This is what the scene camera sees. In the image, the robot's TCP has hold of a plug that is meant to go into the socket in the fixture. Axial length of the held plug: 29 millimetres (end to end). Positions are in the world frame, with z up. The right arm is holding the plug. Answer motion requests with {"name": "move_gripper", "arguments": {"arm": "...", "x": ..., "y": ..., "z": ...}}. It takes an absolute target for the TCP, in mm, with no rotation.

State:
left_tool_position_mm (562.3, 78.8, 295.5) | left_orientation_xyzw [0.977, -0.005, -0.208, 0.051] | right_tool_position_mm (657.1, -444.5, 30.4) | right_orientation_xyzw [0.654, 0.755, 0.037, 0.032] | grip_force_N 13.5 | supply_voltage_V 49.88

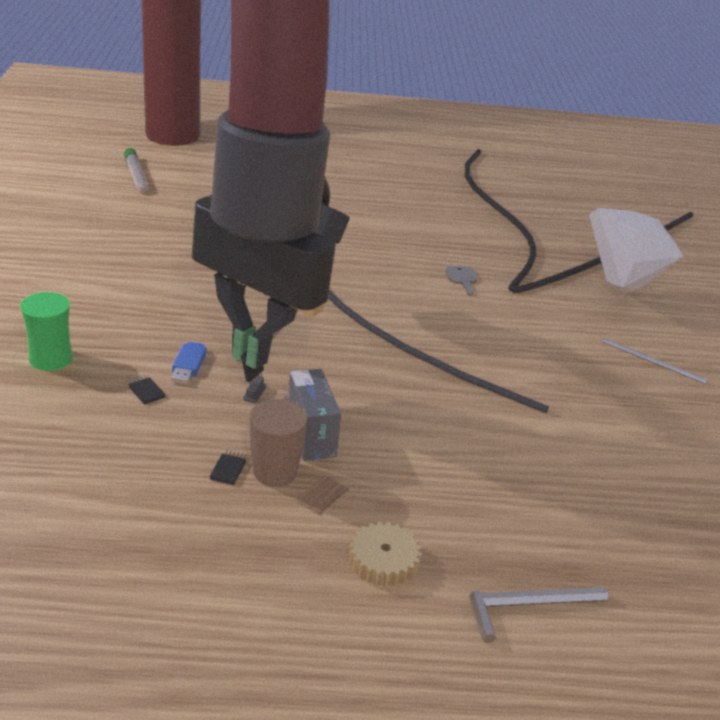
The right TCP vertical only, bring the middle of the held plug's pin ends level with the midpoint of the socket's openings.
{"name": "move_gripper", "arguments": {"arm": "right", "x": 657.1, "y": -444.5, "z": 29.3}}
